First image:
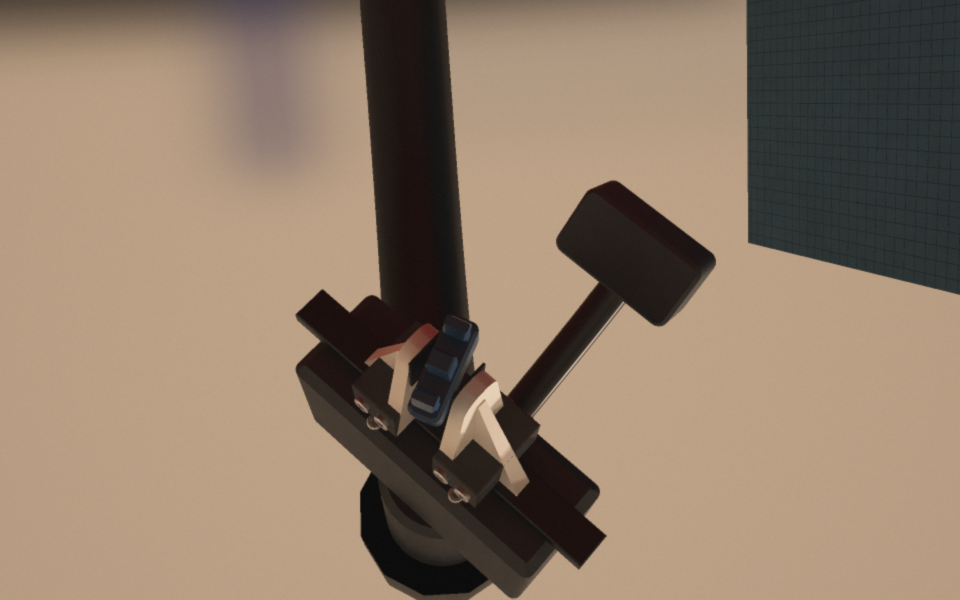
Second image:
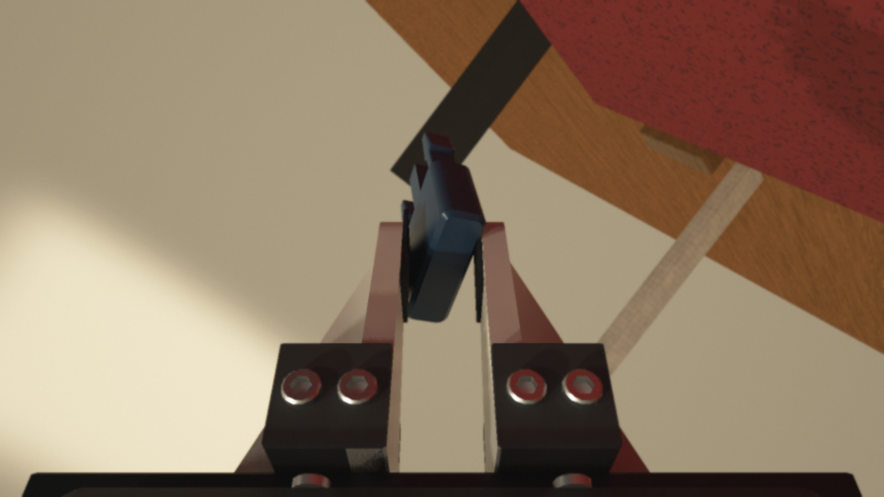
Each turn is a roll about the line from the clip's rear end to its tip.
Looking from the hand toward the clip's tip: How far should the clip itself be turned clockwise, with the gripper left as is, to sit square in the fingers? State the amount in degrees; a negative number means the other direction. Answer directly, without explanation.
-17

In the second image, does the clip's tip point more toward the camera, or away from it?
away
